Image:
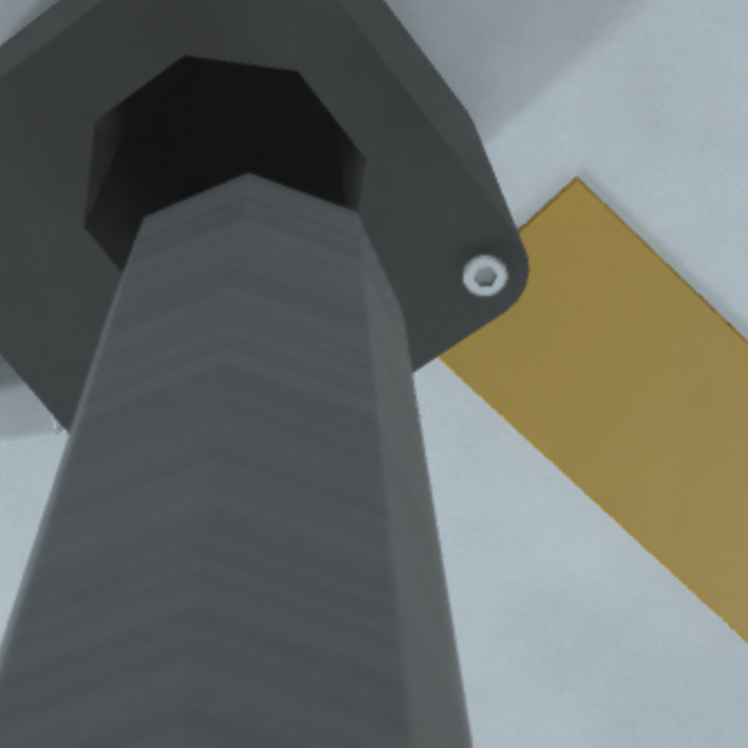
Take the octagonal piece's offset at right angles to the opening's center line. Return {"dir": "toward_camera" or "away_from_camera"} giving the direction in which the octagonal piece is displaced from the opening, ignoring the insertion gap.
{"dir": "away_from_camera"}
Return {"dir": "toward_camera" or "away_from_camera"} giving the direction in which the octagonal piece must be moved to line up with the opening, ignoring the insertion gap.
{"dir": "toward_camera"}
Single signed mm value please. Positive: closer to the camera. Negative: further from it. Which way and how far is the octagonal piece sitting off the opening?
-5.8
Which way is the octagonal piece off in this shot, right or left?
It's off to the right.
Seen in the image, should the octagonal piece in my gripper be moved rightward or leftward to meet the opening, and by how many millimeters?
Leftward, 4.9 mm
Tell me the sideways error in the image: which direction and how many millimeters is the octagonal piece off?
Right, 4.9 mm
